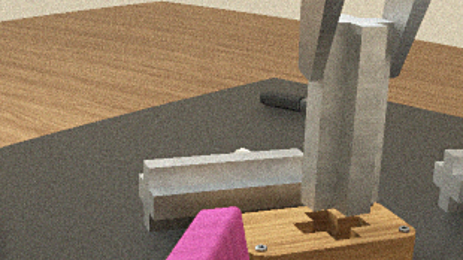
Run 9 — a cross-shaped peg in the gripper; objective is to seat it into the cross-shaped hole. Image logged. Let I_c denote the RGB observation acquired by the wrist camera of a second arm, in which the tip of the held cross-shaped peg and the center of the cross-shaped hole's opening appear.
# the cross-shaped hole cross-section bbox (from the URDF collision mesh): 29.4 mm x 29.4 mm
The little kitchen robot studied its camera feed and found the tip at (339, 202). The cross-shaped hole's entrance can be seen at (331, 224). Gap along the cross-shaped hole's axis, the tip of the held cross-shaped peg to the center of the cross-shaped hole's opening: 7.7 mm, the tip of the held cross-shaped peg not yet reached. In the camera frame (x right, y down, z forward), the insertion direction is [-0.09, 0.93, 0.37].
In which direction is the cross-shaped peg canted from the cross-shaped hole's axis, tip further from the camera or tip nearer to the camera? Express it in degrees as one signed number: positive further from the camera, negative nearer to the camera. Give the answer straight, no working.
0

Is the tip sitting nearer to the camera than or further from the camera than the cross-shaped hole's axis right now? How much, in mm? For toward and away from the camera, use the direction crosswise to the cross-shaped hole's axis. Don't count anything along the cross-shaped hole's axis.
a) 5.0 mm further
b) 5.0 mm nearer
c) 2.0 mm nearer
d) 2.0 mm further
a

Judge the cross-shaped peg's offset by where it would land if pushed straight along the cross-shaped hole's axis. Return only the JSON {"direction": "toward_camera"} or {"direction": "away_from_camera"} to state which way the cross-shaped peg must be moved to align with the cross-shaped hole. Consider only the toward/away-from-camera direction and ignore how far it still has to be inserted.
{"direction": "toward_camera"}

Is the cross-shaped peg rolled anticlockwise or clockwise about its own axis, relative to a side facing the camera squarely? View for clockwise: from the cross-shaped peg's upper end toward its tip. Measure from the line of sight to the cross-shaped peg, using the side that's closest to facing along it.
Anticlockwise

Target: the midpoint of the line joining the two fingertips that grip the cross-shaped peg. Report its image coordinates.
(348, 75)

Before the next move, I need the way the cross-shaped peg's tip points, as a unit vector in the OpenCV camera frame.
[-0.09, 0.93, 0.37]

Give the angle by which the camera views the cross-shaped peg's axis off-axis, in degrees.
69

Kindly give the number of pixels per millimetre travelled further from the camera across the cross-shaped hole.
1.0

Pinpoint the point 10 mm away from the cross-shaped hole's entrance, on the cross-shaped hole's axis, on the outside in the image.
(333, 200)

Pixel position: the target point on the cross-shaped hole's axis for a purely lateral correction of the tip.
(333, 206)

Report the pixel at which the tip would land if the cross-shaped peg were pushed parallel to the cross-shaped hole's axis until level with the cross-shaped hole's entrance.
(337, 220)
